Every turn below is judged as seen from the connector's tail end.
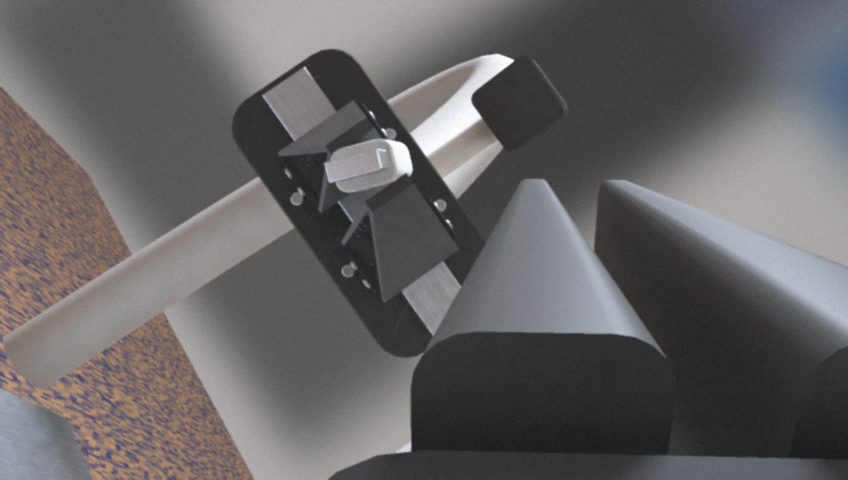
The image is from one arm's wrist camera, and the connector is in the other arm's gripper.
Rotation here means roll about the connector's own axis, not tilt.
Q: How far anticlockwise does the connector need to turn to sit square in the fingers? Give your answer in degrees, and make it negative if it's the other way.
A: -21.4
